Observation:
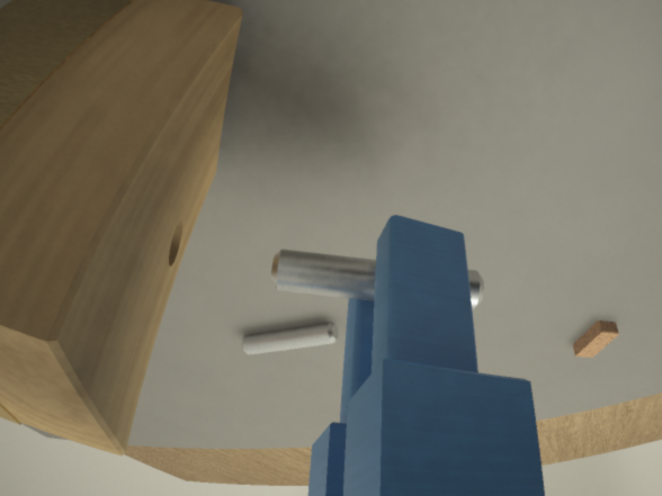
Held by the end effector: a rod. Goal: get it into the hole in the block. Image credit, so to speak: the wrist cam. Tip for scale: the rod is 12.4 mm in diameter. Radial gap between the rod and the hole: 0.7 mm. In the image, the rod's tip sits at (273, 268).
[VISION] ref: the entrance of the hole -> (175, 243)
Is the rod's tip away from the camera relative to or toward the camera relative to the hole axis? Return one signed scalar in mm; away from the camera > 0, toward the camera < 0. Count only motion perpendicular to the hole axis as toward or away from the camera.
1.0
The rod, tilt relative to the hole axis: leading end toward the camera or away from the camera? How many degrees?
Away, 9°
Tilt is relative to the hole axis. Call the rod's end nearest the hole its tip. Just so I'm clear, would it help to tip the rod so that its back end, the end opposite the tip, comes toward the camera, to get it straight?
No
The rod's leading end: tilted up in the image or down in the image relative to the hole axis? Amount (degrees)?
Down, 7°
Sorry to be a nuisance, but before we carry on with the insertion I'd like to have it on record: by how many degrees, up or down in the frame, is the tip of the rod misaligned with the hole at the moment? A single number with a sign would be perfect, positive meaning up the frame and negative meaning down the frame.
-7°
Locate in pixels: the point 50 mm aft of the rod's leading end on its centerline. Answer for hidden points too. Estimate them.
(438, 286)
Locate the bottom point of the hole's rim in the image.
(170, 266)
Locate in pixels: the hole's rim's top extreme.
(181, 220)
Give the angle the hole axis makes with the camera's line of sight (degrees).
79°
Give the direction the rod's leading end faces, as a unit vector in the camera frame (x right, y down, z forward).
[-0.99, -0.11, -0.13]
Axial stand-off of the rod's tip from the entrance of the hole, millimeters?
30.4 mm
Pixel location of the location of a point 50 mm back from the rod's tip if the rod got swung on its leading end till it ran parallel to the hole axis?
(428, 303)
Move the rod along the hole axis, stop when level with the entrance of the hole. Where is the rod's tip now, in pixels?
(176, 244)
